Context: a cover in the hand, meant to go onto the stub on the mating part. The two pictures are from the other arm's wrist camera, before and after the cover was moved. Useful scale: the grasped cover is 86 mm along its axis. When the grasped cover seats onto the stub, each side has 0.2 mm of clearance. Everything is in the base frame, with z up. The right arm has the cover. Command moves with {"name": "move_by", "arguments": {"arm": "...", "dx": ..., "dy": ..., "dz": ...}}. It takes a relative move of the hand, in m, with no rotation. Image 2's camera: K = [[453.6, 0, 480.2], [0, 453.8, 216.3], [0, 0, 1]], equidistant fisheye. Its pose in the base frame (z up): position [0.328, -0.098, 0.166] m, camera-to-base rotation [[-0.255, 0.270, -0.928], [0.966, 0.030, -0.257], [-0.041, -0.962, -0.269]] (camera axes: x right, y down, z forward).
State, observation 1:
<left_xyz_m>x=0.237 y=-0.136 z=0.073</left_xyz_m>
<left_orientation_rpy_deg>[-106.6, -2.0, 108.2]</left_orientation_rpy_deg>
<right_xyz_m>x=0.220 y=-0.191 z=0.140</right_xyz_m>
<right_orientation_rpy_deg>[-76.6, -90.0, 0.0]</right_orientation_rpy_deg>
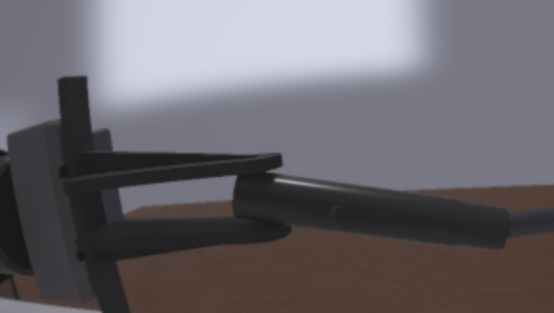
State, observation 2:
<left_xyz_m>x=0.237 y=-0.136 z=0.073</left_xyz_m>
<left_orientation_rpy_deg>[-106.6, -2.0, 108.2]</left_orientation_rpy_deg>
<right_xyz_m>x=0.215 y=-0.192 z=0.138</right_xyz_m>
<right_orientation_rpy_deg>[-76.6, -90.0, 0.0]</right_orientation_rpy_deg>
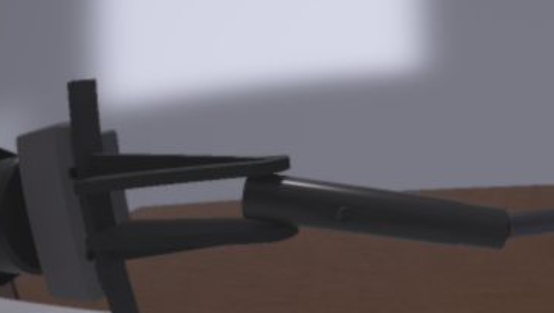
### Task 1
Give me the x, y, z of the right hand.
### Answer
x=0.215 y=-0.192 z=0.138
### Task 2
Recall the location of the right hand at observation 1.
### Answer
x=0.220 y=-0.191 z=0.140
